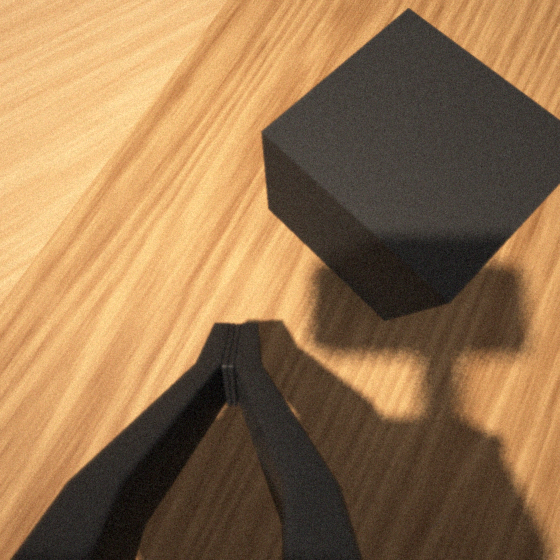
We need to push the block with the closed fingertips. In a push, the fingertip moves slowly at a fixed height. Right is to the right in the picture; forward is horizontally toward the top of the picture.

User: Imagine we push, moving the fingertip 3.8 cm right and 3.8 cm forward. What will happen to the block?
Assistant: It slides along with almost no turn.

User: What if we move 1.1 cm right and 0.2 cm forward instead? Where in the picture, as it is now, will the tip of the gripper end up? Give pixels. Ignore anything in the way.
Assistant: [274, 336]
